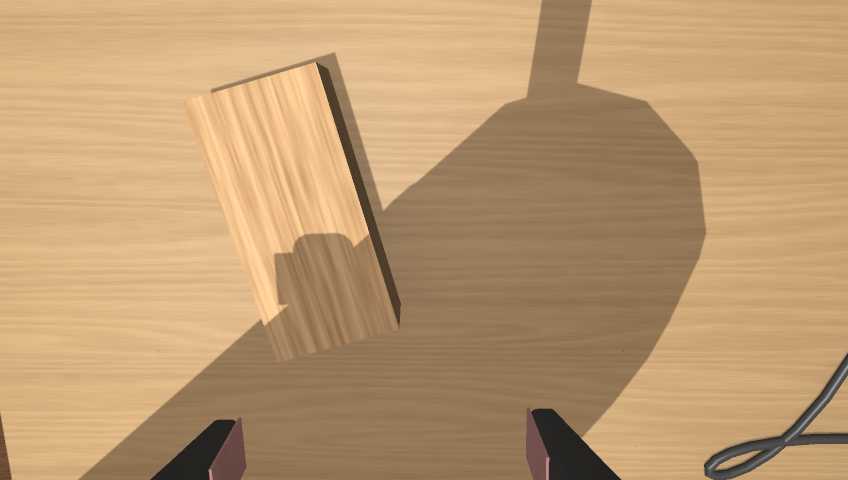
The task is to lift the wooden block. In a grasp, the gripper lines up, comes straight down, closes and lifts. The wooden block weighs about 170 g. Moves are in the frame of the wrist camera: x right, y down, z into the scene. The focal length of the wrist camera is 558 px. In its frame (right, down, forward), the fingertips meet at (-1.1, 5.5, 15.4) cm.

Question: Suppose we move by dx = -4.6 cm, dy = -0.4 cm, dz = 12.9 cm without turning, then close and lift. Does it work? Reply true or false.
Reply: false

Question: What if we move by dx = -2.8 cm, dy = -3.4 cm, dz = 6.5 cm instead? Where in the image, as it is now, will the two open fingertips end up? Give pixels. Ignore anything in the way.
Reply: (226, 295) and (425, 289)

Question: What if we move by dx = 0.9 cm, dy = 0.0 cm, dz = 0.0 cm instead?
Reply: (277, 442) and (559, 432)

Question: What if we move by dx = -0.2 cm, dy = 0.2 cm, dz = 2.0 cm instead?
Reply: (258, 424) and (508, 415)

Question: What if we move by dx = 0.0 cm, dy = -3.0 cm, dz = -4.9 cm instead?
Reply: (160, 374) and (573, 361)
